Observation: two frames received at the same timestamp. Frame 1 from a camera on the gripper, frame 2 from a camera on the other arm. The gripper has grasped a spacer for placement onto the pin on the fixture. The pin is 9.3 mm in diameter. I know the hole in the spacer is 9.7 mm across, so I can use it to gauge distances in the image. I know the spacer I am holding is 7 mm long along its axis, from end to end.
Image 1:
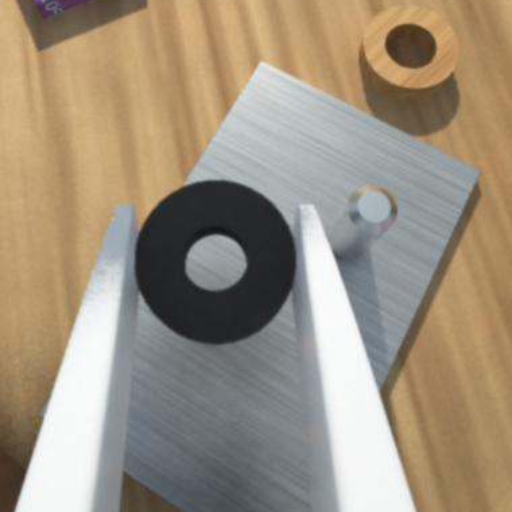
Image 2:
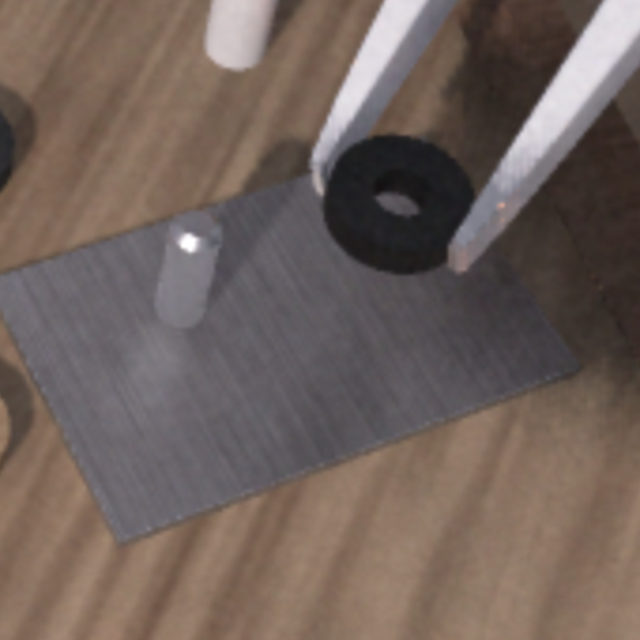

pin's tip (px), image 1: (374,206)
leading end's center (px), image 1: (216,265)
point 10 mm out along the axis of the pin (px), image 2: (205,188)
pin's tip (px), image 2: (197,223)
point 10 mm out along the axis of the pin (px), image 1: (387,190)
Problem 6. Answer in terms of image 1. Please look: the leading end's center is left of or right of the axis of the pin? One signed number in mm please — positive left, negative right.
29.1
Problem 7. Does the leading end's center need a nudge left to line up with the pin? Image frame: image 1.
no
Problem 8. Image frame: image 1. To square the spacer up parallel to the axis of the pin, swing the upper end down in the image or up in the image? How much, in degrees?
up, 1°
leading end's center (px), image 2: (393,216)
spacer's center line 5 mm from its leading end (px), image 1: (215,259)
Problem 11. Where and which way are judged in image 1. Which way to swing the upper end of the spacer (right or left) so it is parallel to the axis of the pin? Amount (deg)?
0°
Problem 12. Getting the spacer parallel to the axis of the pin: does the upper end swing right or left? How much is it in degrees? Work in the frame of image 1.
0°
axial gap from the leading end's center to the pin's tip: 12.7 mm
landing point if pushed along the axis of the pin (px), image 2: (378,259)
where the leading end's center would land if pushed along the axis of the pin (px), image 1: (217,278)
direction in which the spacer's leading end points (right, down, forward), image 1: [0.02, 0.35, 0.94]
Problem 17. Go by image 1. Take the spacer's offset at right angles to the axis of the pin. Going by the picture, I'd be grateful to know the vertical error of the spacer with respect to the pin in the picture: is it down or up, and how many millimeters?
Down, 13.1 mm
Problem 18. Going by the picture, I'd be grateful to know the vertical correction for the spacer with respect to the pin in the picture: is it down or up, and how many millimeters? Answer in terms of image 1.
Up, 13.1 mm
